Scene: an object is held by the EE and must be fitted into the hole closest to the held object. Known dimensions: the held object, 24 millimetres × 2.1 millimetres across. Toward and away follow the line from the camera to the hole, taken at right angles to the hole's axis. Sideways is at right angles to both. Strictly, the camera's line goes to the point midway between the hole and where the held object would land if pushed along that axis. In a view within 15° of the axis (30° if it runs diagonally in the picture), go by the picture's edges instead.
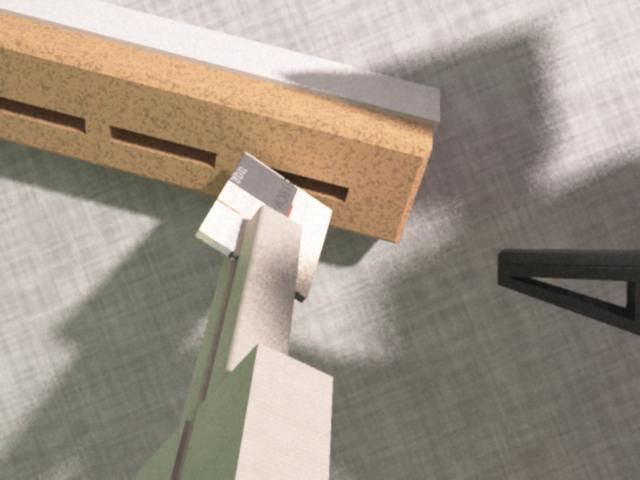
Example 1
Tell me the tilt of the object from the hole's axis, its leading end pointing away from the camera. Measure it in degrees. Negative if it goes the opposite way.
0
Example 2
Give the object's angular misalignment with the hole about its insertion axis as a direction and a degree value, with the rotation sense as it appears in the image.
clockwise 23 deg
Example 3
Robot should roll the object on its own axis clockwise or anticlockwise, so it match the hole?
anticlockwise
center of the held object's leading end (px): [287, 184]
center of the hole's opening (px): [293, 181]
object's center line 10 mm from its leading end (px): [277, 206]
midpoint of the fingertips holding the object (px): [263, 238]
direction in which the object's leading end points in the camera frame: [0.16, -0.56, 0.81]
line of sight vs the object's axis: 32°
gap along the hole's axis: 2.2 mm
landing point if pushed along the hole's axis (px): [289, 179]
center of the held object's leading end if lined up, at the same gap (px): [291, 185]
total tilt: 0°
